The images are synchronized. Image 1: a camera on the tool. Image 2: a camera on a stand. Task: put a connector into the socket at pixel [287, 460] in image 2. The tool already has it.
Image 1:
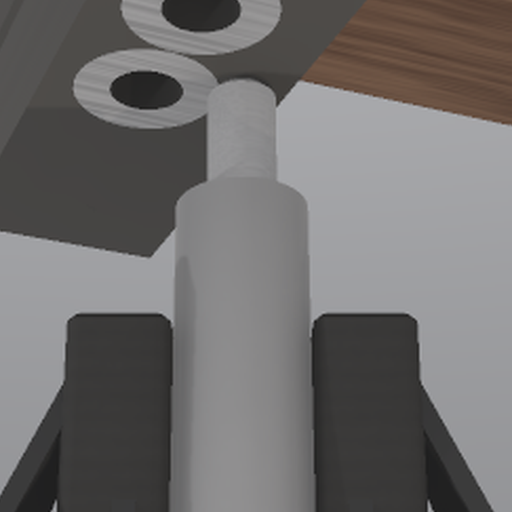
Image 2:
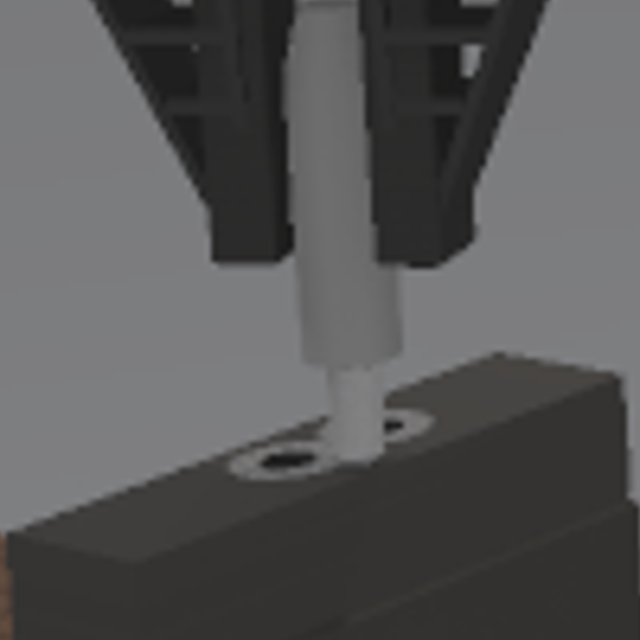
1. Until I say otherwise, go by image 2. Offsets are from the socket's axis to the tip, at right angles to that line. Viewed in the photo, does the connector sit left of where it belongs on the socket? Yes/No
No

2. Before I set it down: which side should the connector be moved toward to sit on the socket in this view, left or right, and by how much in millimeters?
Left, 7.1 millimeters

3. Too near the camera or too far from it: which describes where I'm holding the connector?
Too near the camera.

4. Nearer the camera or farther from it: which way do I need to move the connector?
Farther from it.
